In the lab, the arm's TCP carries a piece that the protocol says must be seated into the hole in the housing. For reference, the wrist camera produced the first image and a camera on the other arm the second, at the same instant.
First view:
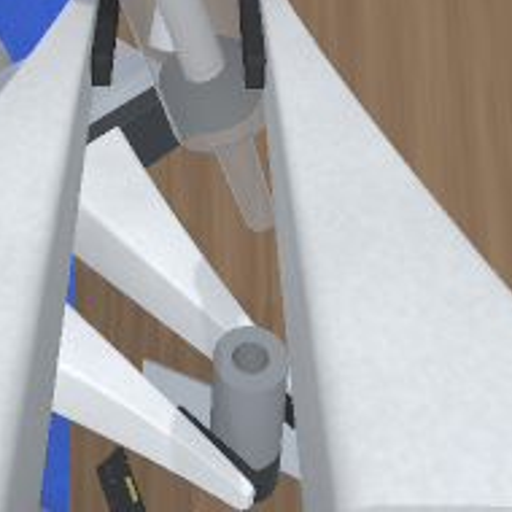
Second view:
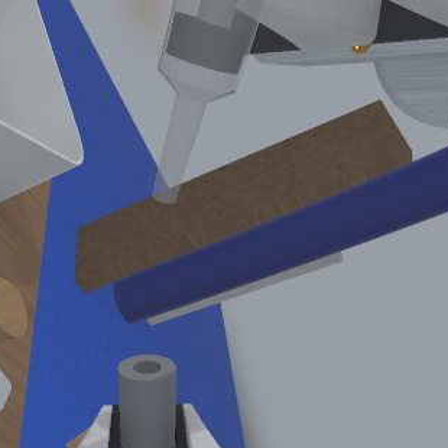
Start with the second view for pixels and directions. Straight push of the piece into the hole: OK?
Not yet. Swing the piece's back end 15 degrees left and 10 degrees to the far side, pivoting on its tip. Shift the piece 4 mm left and 3 mm to the near side. Then guide it straight in.
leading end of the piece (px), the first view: (261, 218)
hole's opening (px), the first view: (250, 357)
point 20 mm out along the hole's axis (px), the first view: (255, 272)
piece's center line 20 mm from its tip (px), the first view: (226, 124)
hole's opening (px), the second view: (147, 367)
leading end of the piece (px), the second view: (163, 198)
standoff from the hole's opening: 36 mm
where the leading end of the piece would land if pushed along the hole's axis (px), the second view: (163, 360)
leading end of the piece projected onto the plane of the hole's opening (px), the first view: (251, 383)
